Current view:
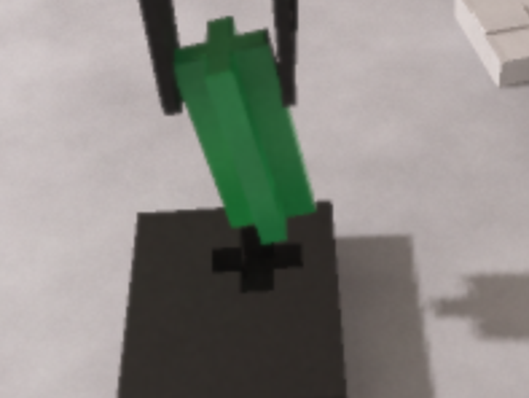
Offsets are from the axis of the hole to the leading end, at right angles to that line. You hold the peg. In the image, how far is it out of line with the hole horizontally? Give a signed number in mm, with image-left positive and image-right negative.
-5.0 mm

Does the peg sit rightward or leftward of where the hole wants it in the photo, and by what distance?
Rightward, 5.0 mm

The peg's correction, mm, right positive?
-5.0 mm

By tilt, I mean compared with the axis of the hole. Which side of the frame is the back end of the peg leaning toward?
Left

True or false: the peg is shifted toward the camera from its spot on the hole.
True
